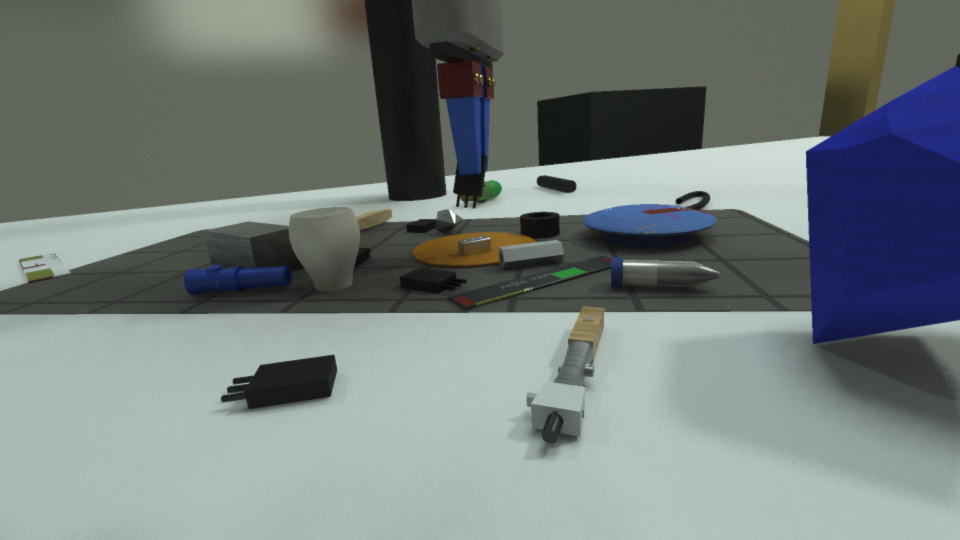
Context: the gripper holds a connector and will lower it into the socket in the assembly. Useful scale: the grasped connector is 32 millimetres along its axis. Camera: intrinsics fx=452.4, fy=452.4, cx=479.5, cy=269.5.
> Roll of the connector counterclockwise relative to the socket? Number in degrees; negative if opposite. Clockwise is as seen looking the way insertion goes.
-39

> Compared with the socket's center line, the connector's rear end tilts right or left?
Right

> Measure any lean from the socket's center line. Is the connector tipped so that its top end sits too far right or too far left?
right

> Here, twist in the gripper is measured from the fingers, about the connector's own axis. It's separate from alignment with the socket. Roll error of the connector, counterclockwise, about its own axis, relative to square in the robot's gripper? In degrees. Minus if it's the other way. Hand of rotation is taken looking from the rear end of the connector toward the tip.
1

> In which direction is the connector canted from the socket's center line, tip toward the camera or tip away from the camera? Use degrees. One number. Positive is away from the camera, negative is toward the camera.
-18

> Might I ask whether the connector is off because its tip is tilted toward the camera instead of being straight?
Yes

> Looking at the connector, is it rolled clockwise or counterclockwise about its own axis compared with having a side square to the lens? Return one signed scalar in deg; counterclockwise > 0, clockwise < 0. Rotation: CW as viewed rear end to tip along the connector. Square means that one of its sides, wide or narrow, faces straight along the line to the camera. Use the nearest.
-16

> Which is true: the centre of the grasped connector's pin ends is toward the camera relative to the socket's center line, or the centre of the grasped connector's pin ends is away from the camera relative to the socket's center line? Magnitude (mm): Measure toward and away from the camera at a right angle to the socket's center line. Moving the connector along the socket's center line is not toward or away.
Hard to tell from this view: probably between 8 mm toward and 3 mm away. I'd look again from closer, or from another side.
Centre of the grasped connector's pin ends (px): (465, 207)
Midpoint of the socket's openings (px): (474, 239)
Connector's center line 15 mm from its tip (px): (469, 182)
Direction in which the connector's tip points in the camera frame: [-0.14, 0.99, -0.01]
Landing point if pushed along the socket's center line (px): (468, 240)
